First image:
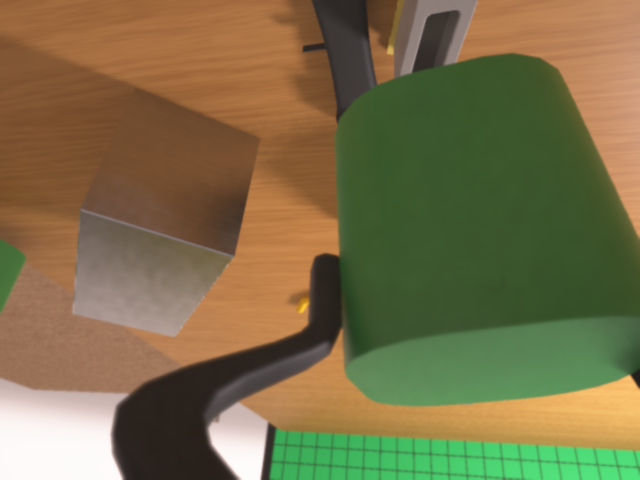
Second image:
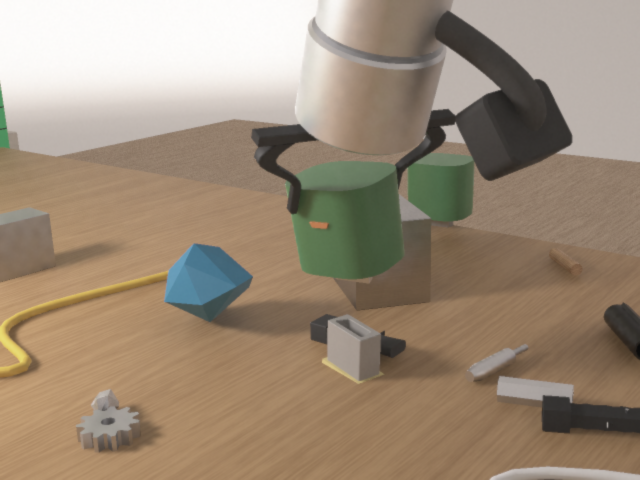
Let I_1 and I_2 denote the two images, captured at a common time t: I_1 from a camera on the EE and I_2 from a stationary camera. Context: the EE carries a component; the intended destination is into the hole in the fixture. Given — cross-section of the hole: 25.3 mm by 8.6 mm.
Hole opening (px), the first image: (432, 52)
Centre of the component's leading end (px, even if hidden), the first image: (438, 122)
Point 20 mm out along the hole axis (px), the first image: (436, 94)
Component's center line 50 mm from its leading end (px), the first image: (480, 308)
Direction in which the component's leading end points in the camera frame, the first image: [-0.04, -0.87, 0.49]
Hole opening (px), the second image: (354, 326)
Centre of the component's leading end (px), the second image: (355, 278)
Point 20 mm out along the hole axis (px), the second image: (354, 296)
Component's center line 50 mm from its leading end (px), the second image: (343, 197)
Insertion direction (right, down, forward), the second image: [-0.01, 0.94, 0.35]
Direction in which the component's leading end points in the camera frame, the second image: [0.15, 0.93, 0.35]
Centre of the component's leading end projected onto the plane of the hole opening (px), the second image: (353, 326)
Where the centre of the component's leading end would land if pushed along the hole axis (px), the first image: (431, 53)
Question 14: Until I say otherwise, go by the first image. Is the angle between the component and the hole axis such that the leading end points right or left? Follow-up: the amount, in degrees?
Left, 5°
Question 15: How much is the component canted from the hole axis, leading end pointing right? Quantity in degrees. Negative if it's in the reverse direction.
-5
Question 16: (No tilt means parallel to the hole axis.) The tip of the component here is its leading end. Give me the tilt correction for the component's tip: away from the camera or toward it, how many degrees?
Away from the camera, 8°
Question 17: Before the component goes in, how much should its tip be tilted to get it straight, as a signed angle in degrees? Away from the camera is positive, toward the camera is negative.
+8°
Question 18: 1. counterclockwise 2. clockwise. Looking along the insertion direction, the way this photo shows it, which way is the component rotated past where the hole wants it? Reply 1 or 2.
1
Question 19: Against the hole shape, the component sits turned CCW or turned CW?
CCW
